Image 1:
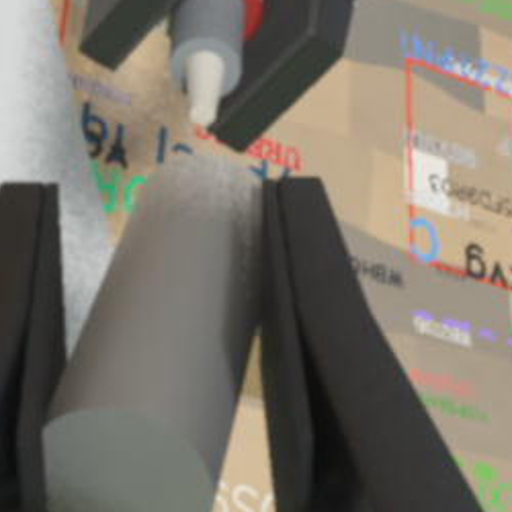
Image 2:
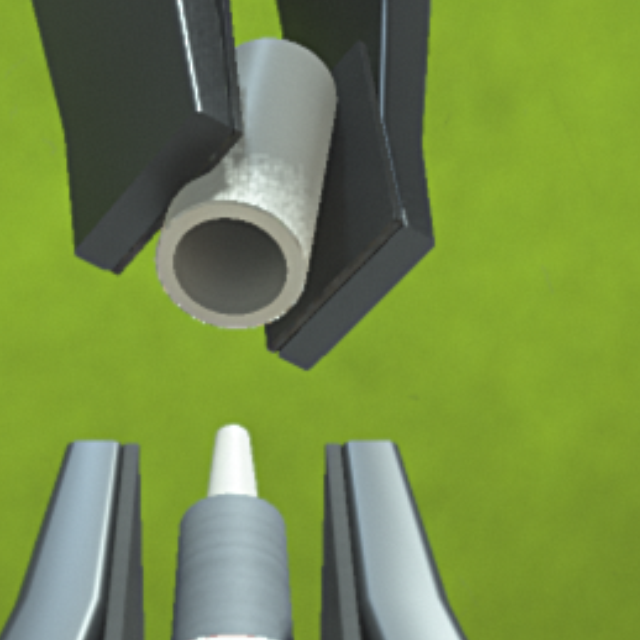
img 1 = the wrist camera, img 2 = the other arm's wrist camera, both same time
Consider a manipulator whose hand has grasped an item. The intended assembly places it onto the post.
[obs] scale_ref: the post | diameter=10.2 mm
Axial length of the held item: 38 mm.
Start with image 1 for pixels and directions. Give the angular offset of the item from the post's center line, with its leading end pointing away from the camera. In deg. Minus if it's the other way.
-1

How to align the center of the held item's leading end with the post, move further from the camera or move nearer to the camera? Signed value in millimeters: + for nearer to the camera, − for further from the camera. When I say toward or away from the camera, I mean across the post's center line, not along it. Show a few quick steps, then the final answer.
Image 1: leading end at (208,215), post at (202,114)
Image 2: leading end at (229,267), post at (232,437)
Let g be the gap along the axis, d the offset away from image 1's camera, and s the offset to the right in image 1
s ≈ 1.2 mm
In image 1 it looks 10.4 mm out along the axis: 0.52 g + 0.86 d - 0.01 s = 10.4
In image 2 it looks 17.0 mm out along the axis: 0.71 g - 0.59 d + 0.4 s = 17.0
Solving: g = 22.2 mm, d = -1.3 mm
Answer: -1.3

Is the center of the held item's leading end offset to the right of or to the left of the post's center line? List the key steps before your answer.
Leading end at (208,215), post at (202,114)
Gap along the axis ≈ 22.4 mm
Pushed straight on, it lands at (212,105)
Its miss has a component of 9.7 px to the right
Scale that way ≈ 8.32 px/mm
Offset = 9.7 / 8.32 = 1.2 mm
Answer: Right

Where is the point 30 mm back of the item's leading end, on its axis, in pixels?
(142,415)

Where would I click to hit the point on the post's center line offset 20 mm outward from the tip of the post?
(198,211)

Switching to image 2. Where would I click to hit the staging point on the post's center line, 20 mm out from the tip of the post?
(232,295)

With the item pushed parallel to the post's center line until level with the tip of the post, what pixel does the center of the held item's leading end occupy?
(229,423)

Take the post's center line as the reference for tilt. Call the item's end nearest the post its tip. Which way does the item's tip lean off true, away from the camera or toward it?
Toward

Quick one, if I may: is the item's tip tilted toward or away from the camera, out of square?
Toward
